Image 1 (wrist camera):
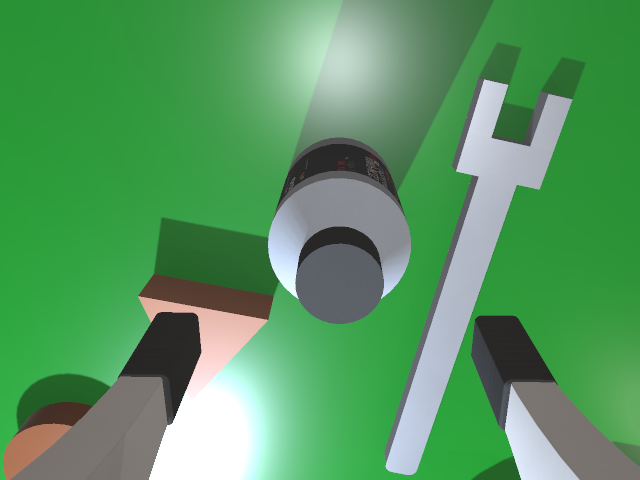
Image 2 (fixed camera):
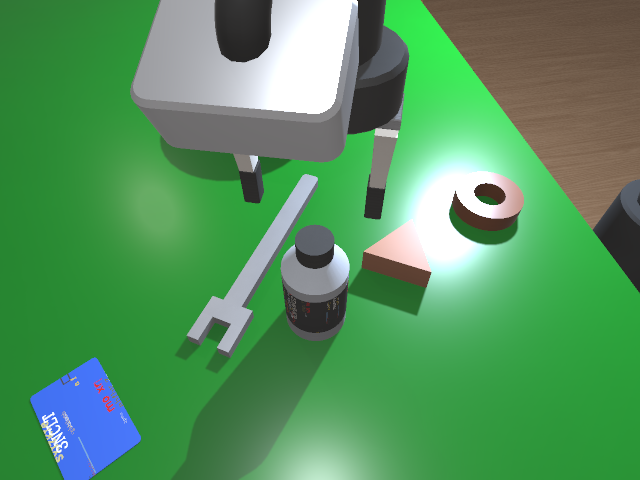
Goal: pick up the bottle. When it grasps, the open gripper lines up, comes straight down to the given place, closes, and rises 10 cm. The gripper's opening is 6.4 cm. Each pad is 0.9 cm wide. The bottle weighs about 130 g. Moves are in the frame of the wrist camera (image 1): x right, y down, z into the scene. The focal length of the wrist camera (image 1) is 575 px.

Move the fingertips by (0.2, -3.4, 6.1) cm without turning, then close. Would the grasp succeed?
No
